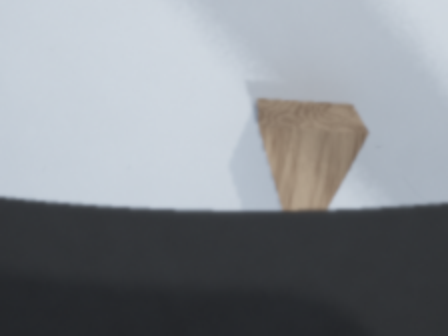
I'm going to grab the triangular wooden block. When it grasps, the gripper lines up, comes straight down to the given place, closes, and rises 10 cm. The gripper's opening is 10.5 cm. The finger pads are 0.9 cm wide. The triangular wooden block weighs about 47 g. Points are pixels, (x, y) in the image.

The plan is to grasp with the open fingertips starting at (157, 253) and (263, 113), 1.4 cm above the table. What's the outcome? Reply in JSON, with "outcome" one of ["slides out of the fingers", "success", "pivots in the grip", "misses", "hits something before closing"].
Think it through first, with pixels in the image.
Way in: a finger hits the triangular wooden block at (274, 136).
Answer: {"outcome": "hits something before closing"}
